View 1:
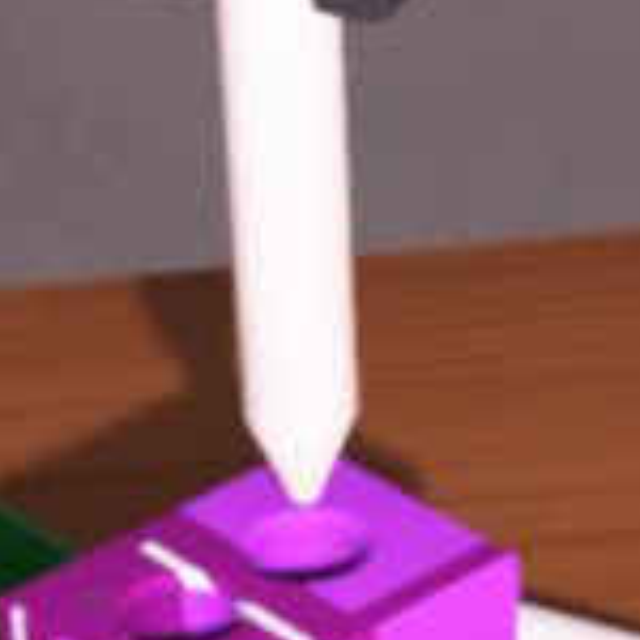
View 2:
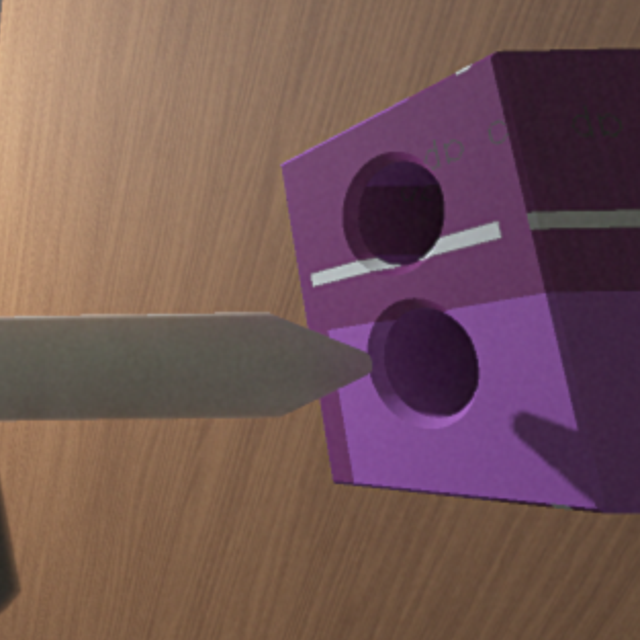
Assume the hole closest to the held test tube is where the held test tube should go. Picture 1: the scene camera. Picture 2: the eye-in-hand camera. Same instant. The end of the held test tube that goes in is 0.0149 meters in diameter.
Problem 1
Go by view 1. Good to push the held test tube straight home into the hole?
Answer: Yes. It's lined up and straight, so guide it straight in.
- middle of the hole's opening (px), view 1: (307,545)
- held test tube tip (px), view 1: (304,495)
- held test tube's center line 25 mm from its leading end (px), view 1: (295,330)
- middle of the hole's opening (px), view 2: (418,362)
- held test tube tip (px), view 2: (361,363)
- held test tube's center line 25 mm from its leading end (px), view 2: (186,365)
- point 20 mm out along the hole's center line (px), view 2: (276,364)
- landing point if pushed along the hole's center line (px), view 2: (417,362)
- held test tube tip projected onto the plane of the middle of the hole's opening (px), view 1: (307,545)
